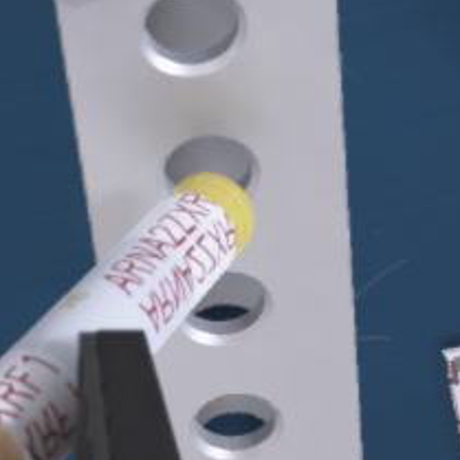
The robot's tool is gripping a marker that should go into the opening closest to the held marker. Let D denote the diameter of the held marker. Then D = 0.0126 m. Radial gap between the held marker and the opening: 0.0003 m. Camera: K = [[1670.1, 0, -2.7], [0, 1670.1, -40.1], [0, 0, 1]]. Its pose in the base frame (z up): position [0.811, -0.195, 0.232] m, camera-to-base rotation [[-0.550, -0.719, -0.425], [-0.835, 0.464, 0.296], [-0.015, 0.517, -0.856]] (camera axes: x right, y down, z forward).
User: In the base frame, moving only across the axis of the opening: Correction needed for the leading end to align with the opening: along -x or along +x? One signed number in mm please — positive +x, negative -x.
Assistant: -1.2
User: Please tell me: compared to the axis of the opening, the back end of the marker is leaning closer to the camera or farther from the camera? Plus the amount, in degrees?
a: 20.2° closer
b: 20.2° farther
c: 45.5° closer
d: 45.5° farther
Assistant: a
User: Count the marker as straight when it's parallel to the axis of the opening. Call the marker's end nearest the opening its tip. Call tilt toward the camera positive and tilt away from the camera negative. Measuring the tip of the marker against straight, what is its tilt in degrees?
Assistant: -20.2°
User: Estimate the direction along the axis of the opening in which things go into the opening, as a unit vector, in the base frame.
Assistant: [0.00, 0.00, -1.00]
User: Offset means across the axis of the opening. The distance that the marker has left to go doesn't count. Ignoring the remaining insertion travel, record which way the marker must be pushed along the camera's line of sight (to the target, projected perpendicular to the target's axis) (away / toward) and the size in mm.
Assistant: Away, 1.3 mm
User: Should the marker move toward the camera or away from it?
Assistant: away
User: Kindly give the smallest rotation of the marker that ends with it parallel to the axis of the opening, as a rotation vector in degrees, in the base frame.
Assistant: [14, -27, 0]
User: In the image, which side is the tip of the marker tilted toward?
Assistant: Right
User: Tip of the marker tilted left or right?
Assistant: Right
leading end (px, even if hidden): [214, 212]
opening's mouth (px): [208, 177]
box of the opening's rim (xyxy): [163, 141, 253, 212]
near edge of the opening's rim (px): [203, 142]
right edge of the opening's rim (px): [253, 171]
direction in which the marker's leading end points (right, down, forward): [0.45, -0.24, 0.86]
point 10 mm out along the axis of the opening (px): [215, 221]
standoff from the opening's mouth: 9.6 mm
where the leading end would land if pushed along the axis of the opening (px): [208, 170]
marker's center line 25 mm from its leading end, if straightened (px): [233, 337]
